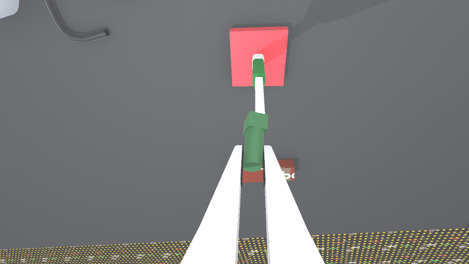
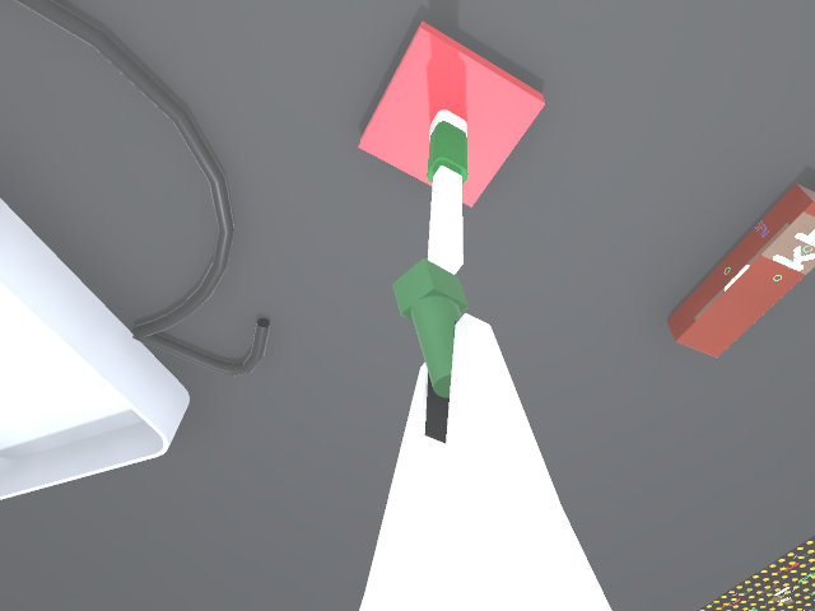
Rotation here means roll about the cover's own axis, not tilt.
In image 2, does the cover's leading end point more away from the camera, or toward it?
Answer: Away
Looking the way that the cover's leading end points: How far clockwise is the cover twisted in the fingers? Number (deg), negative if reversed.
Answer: +16
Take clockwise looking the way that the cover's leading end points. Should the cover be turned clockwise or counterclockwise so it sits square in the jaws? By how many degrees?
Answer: Counterclockwise, 16°
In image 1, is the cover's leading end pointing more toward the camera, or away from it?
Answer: Away
